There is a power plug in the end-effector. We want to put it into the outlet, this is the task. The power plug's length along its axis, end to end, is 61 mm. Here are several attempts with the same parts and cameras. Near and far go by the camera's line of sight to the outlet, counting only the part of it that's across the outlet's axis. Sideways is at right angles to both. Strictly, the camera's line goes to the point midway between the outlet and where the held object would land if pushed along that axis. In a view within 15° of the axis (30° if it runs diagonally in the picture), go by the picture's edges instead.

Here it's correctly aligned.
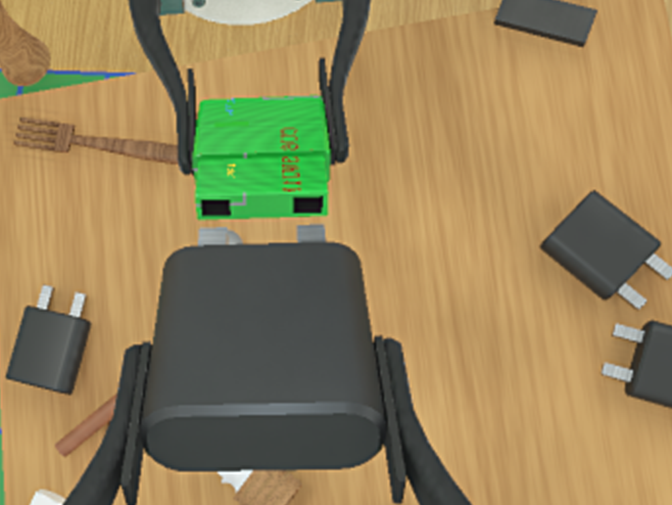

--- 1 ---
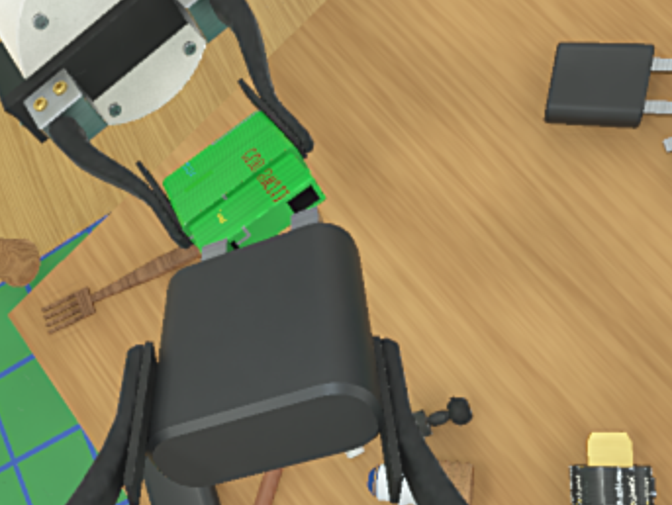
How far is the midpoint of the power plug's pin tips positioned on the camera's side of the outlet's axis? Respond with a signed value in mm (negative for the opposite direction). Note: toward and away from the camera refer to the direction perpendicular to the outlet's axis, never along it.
2.3
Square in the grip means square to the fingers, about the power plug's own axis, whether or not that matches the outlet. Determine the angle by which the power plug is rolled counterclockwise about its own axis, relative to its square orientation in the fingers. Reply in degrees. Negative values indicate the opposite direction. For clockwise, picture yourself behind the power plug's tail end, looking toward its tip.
21.1
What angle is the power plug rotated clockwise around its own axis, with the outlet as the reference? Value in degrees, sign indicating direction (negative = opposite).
7.5
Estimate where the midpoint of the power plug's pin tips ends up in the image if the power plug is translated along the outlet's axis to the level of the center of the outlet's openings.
[256, 223]

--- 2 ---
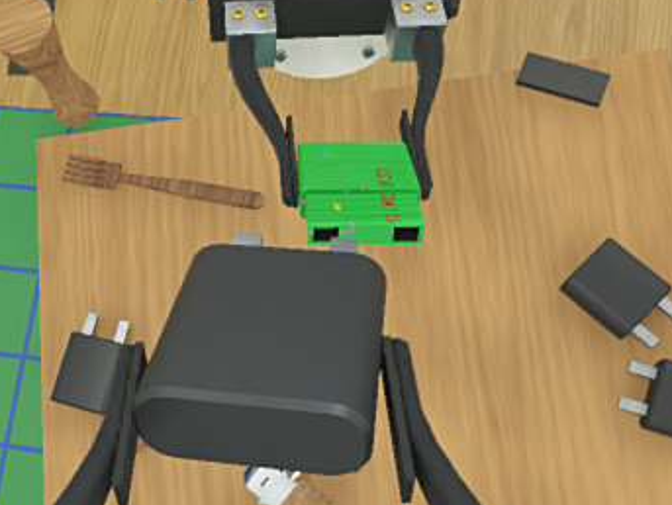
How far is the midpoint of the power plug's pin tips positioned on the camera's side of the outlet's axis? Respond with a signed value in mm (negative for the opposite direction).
20.9
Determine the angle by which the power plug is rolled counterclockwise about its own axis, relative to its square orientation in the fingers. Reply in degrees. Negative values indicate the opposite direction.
0.0
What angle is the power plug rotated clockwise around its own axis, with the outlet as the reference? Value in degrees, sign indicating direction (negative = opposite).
-1.9
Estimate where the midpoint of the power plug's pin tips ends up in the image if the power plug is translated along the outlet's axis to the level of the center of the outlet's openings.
[292, 177]

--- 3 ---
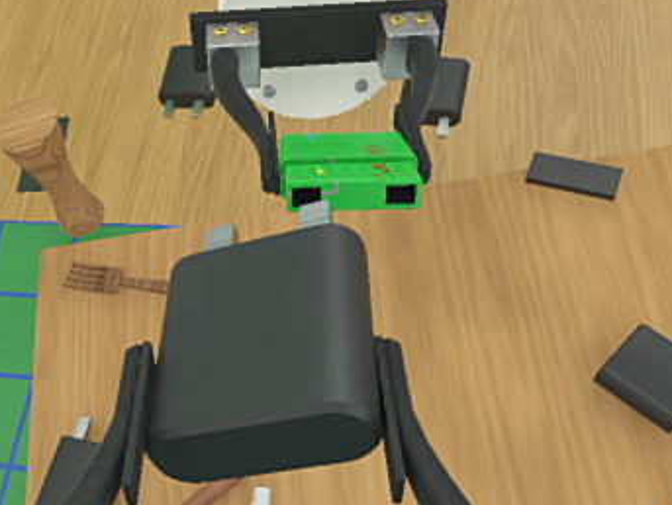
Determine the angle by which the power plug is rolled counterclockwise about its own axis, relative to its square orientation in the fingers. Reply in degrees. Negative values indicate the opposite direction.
16.8
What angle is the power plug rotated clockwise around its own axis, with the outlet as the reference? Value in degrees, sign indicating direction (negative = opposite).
-16.3
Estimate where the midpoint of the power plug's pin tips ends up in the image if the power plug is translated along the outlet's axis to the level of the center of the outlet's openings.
[269, 206]

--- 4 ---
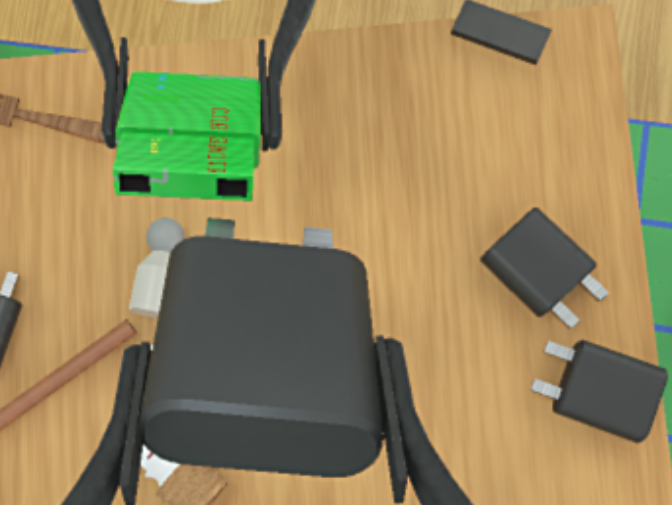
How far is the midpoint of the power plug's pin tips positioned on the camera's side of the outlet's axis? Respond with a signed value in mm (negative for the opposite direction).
-6.7
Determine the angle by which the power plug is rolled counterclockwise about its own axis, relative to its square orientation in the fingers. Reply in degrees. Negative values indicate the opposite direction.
-7.8
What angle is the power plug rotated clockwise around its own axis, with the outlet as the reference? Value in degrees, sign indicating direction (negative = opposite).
2.5
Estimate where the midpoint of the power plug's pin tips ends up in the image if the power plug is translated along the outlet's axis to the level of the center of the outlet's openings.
[268, 215]

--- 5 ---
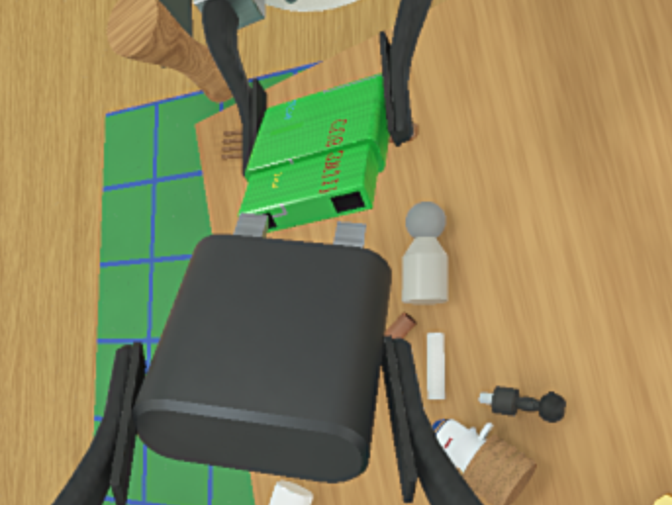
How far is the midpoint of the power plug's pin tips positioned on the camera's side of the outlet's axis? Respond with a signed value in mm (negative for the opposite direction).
2.1
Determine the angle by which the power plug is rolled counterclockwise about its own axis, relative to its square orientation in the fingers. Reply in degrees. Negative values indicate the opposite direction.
0.3
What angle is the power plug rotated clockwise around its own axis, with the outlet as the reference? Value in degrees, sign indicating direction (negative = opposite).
21.9
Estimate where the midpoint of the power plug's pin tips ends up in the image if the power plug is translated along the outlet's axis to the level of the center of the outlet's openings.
[307, 206]

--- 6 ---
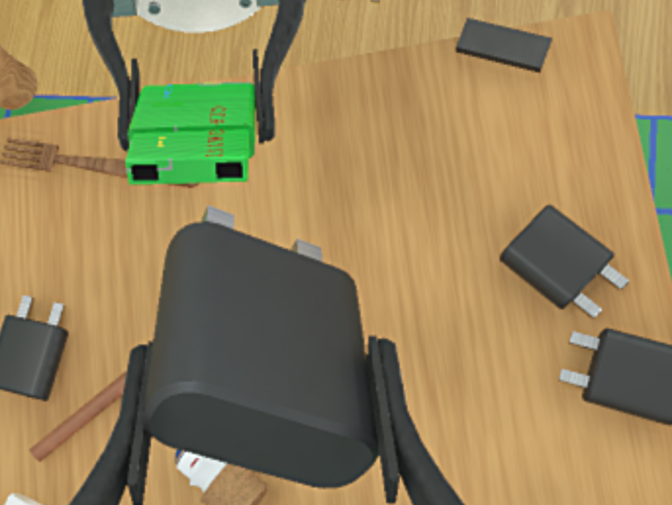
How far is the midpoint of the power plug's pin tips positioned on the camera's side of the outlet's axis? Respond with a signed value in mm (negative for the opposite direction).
2.8
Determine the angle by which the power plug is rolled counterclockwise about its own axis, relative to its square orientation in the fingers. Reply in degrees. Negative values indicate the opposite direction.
-26.6
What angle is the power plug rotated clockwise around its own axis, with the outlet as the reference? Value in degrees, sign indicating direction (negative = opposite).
26.6
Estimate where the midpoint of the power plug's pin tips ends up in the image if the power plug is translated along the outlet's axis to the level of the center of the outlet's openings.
[263, 169]

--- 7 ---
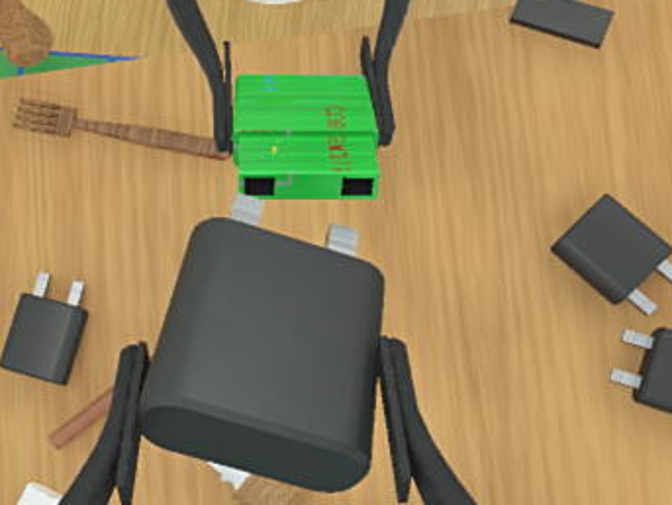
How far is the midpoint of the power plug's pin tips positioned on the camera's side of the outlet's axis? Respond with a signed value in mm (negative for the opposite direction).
-4.0
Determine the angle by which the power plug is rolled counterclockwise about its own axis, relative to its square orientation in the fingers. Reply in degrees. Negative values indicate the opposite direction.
-17.2
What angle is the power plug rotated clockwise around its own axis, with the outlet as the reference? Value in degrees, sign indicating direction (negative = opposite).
15.4
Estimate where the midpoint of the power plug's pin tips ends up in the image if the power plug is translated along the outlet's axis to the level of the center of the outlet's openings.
[295, 203]
